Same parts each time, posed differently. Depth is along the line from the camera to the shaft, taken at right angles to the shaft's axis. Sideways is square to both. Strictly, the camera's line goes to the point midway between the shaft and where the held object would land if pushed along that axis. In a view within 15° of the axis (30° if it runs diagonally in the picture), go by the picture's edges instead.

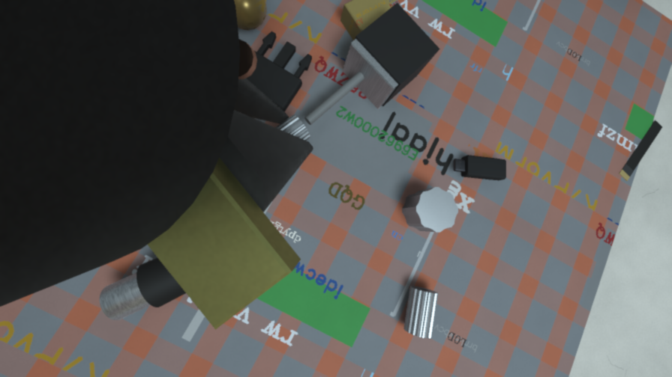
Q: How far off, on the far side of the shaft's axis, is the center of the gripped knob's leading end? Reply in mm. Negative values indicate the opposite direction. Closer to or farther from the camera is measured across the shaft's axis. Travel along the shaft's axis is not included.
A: +0.1

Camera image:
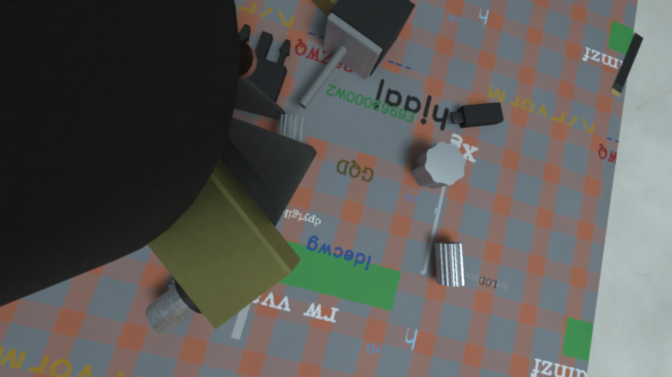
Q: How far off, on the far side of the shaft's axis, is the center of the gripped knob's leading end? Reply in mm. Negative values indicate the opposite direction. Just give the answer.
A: -0.1

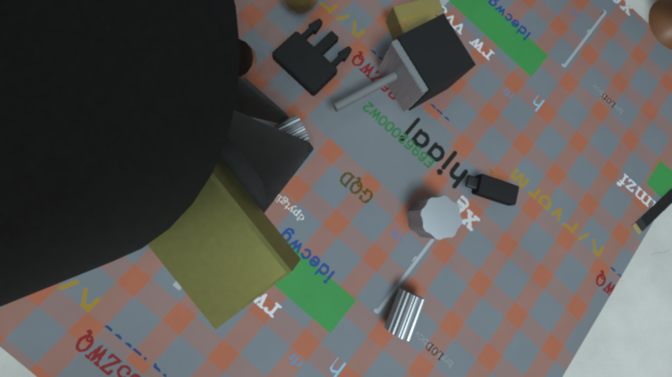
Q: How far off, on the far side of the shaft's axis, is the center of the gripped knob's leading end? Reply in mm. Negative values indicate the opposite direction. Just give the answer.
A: -3.0

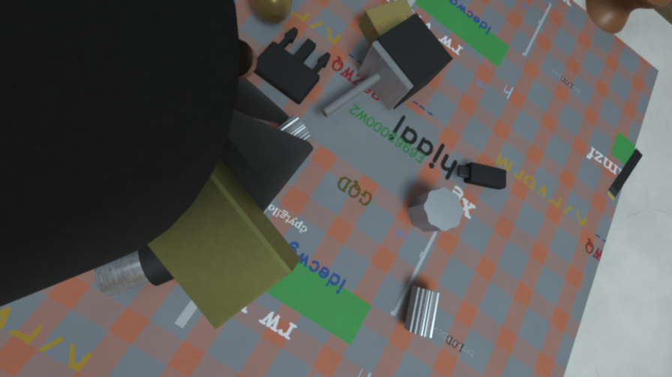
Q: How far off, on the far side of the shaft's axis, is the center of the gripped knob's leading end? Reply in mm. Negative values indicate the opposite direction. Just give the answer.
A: +0.4

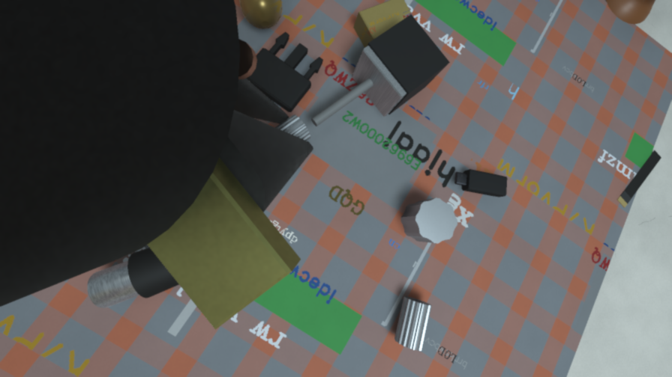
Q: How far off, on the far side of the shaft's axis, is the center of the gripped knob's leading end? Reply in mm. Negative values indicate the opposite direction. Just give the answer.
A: +1.1

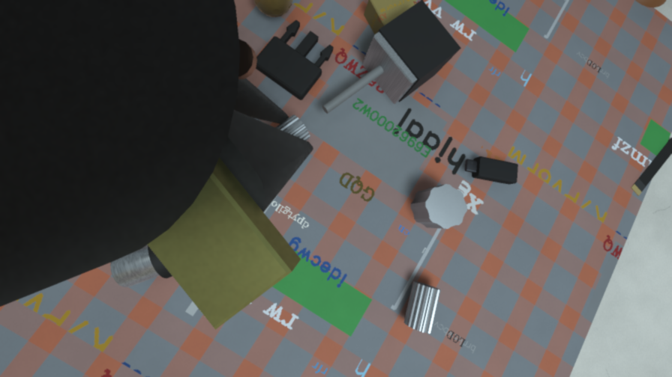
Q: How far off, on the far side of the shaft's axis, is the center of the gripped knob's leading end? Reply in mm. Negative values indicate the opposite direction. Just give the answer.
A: 0.0

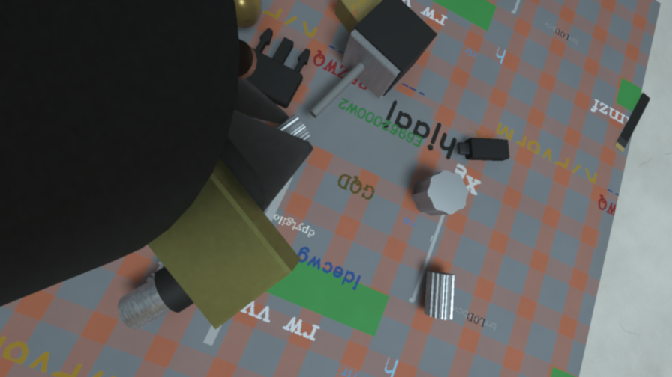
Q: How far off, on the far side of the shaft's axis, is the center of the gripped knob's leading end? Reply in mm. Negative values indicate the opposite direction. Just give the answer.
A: +1.4

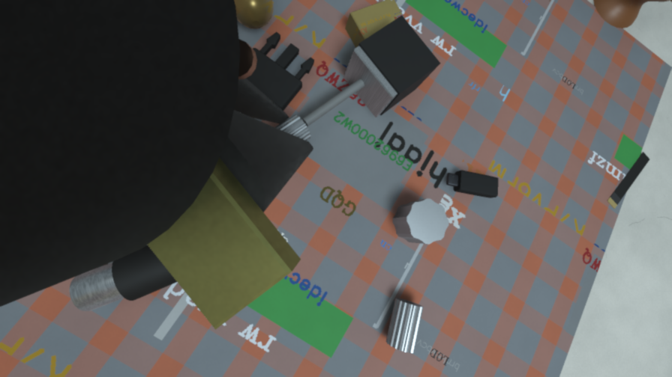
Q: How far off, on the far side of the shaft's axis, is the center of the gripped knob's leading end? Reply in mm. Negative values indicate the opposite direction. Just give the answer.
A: +0.7
